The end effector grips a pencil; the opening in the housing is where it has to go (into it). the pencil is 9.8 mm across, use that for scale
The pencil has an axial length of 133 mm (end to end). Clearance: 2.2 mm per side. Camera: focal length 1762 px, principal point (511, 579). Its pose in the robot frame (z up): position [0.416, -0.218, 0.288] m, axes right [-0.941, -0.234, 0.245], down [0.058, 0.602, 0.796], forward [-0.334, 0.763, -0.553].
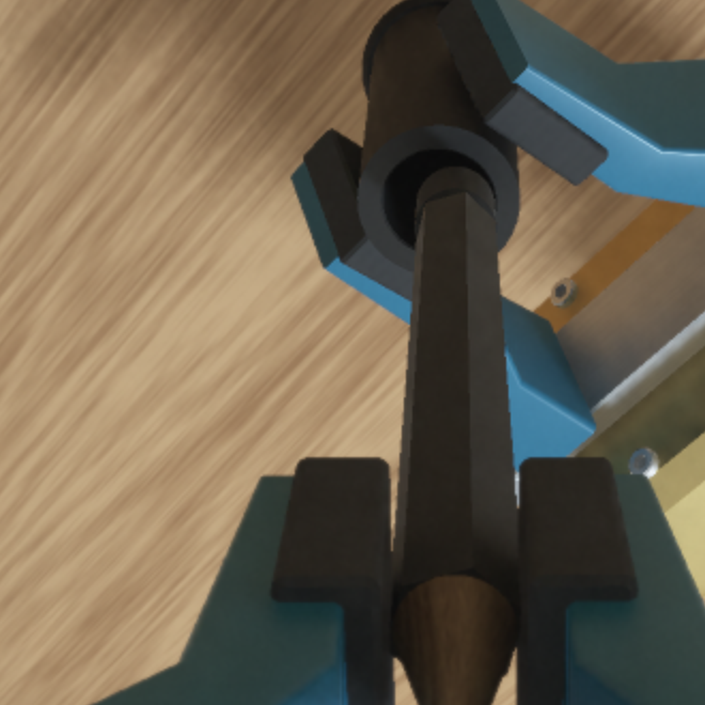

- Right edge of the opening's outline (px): (494, 204)
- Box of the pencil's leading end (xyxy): [424, 172, 486, 233]
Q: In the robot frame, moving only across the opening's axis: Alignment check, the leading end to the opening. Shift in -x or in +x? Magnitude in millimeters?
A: 2.0 mm +x
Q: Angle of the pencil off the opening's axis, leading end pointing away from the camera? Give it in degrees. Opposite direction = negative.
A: 11
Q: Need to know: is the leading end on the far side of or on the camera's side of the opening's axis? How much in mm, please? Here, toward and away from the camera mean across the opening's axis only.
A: 0.4 mm to the camera's side
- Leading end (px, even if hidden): (455, 203)
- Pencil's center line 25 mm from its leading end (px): (455, 258)
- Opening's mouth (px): (438, 203)
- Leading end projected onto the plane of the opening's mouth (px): (455, 200)
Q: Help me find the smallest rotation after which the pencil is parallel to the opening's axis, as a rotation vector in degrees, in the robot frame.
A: [-10, -2, 3]
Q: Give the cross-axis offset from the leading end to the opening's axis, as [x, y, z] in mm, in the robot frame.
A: [2.0, 0.8, -0.4]
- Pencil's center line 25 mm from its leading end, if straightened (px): (454, 296)
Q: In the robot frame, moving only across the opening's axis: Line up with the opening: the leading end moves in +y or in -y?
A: +y
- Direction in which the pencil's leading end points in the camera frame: [-0.03, -0.44, 0.90]
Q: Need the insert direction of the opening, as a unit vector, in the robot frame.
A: [-0.28, 0.26, -0.92]
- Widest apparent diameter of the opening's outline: 112 px
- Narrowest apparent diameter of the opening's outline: 103 px
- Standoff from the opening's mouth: 0.8 mm
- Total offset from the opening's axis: 2.1 mm
